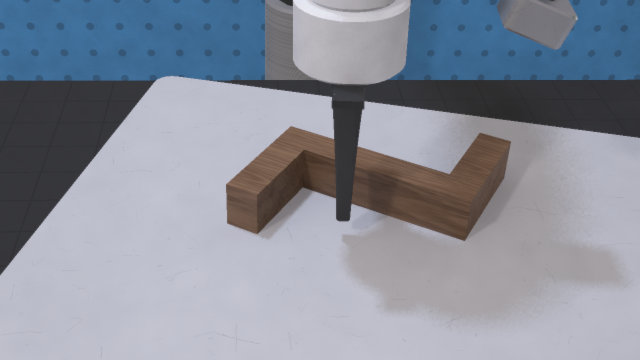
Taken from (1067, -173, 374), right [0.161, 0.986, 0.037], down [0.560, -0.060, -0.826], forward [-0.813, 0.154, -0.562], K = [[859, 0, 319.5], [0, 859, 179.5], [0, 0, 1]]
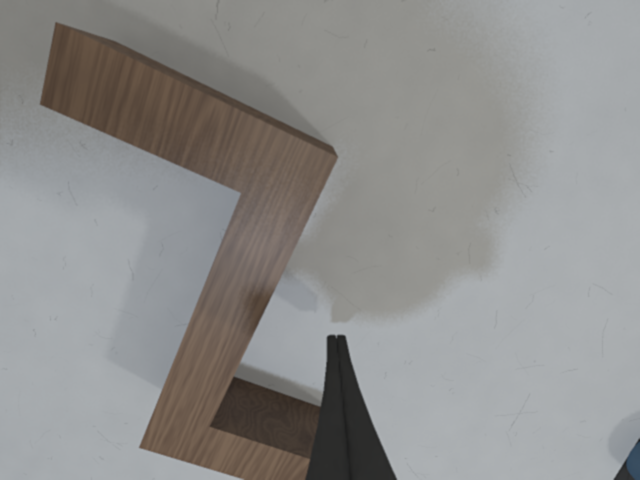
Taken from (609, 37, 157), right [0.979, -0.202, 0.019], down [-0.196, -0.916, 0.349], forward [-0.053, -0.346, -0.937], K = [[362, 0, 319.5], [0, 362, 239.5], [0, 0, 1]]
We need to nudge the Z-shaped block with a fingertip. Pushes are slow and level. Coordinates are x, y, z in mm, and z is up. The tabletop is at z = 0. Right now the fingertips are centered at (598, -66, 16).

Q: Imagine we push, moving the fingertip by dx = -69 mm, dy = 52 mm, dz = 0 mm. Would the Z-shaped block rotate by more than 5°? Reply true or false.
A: false

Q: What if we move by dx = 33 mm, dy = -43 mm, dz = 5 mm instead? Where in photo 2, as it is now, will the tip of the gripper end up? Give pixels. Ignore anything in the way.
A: (419, 406)

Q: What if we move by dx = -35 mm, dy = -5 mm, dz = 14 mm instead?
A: (262, 384)
